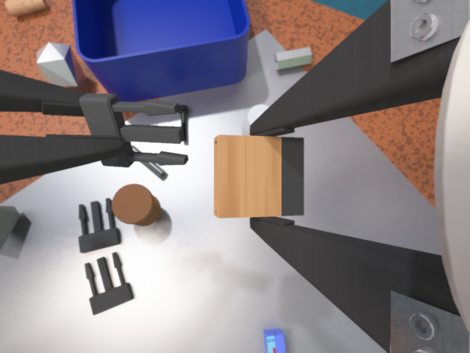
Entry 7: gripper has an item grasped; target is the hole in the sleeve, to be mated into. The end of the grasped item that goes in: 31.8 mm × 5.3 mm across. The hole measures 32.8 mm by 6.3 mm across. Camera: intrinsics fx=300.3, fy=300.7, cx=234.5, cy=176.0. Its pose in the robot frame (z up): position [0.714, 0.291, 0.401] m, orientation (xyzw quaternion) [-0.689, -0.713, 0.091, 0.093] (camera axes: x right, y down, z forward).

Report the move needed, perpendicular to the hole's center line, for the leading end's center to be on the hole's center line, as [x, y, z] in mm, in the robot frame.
[17.6, 0.4, -5.7]
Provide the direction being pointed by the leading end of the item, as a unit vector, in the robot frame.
[0.10, 0.97, 0.21]
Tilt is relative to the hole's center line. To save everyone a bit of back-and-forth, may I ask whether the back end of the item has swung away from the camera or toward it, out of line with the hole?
Away
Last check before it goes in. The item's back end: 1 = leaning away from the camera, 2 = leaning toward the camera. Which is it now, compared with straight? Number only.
1
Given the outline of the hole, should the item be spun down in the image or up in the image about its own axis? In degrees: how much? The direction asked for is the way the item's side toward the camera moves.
34 degrees up
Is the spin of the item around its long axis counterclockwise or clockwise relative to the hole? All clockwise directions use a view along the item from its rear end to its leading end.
Clockwise
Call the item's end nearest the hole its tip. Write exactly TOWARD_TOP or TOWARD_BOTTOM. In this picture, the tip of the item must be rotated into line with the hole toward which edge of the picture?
TOWARD_TOP
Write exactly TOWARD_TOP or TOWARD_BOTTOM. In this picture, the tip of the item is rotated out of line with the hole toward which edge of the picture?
TOWARD_BOTTOM
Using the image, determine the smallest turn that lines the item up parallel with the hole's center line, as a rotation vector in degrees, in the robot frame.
[-25, 0, 11]
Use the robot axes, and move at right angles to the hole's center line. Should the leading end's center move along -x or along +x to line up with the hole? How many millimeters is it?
17.6 mm +x
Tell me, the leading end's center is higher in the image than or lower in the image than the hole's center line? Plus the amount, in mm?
18.5 mm higher
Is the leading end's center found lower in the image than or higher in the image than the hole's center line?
Higher
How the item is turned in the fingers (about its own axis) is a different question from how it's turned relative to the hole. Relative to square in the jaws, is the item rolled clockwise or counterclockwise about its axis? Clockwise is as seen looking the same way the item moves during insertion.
Counterclockwise
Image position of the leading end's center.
[182, 135]
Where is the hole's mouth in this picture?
[215, 176]
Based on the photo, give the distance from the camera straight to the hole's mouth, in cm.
14.0 cm
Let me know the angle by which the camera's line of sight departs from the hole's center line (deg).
80
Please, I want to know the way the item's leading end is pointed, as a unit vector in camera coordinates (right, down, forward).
[0.97, 0.07, -0.23]
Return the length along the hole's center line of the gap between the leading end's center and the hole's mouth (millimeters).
15.6
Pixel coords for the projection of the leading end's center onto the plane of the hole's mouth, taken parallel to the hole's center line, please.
[216, 136]
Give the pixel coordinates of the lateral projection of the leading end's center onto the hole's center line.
[181, 176]
